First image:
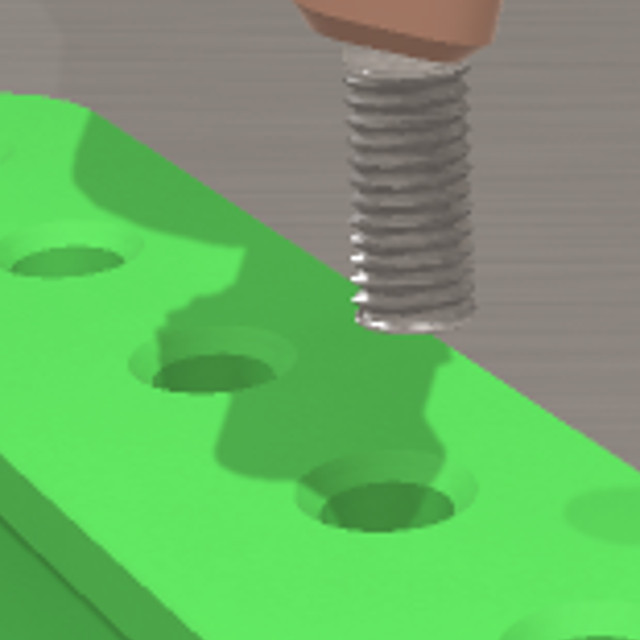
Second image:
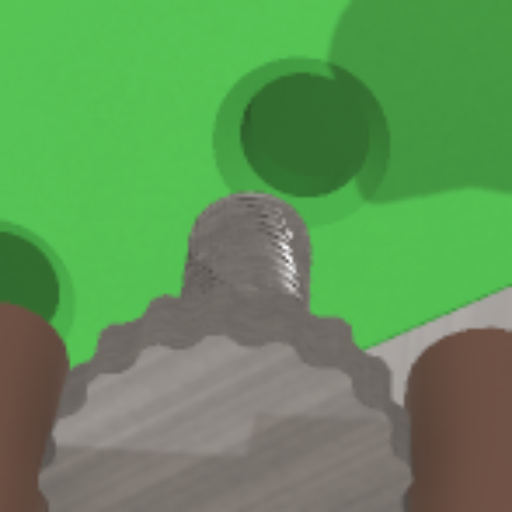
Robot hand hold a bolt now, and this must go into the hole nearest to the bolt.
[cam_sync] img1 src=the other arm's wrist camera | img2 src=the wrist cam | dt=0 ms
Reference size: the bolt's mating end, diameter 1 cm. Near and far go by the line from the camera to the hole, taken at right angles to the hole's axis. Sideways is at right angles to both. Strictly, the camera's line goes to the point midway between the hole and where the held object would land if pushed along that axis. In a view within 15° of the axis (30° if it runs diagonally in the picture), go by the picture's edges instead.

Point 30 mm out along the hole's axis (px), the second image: (231, 285)
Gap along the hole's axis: 15.7 mm
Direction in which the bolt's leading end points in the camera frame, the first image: [0.01, 0.97, 0.25]
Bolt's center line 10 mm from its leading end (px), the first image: (411, 197)
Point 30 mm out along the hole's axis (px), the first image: (372, 146)
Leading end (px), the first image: (415, 319)
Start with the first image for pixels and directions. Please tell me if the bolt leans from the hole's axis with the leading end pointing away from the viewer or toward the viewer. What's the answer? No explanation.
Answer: Toward
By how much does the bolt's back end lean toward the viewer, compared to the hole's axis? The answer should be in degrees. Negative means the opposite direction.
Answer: -8.5
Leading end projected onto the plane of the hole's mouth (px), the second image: (284, 176)
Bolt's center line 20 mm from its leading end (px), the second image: (239, 353)
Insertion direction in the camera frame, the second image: [0.28, -0.53, 0.80]
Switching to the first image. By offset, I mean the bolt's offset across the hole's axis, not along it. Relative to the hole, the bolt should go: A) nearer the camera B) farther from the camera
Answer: B
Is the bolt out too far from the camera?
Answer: No
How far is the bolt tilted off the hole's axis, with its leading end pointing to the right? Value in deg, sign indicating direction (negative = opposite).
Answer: 0.0
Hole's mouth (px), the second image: (300, 144)
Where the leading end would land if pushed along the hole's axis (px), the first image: (421, 496)
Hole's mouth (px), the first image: (386, 490)
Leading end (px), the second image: (250, 246)
